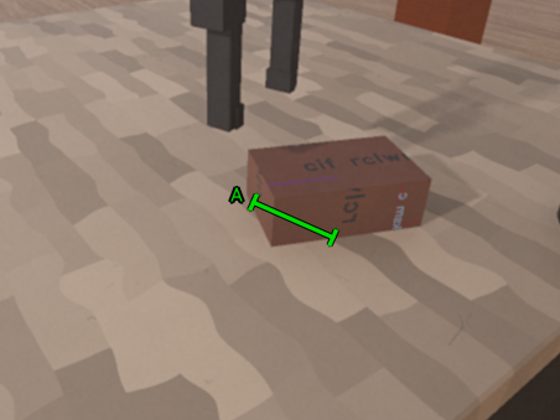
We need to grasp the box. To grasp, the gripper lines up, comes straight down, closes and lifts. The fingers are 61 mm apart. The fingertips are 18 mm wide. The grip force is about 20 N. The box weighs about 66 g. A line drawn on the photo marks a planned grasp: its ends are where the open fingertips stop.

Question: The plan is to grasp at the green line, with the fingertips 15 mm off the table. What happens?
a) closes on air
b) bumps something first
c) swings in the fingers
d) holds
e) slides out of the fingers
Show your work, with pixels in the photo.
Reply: Open fingertips: (253, 202) and (332, 237)
Way in: a finger hits the box at (262, 166).
Answer: b
